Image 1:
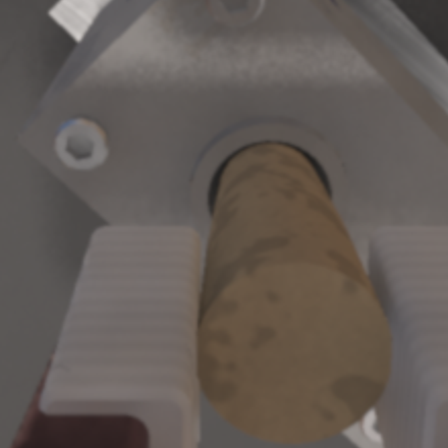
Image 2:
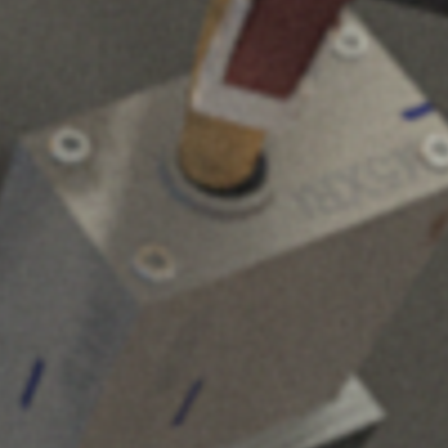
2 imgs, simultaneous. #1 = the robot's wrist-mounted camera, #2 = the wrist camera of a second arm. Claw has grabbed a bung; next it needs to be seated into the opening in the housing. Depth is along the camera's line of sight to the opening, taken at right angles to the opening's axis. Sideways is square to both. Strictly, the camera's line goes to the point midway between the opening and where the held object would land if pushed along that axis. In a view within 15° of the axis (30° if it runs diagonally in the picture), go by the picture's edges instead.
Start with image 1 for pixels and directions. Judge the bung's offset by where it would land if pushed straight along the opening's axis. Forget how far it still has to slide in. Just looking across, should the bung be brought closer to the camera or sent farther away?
farther away

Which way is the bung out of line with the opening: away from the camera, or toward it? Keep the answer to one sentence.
It is out of line toward the camera.

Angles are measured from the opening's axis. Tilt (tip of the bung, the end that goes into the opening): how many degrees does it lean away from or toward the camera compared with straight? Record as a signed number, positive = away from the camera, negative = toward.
6°

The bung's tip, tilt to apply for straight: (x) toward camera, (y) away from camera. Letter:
x
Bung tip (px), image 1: (269, 191)
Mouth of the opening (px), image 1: (269, 199)
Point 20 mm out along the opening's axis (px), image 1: (280, 289)
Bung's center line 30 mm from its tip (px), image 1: (286, 310)
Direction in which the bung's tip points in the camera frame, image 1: [0.00, -0.24, 0.97]
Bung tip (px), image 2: (215, 157)
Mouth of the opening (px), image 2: (222, 162)
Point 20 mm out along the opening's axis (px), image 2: (263, 76)
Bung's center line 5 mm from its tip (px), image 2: (221, 136)
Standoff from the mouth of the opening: 1 mm
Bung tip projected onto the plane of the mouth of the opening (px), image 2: (214, 160)
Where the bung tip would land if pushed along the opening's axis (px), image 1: (268, 188)
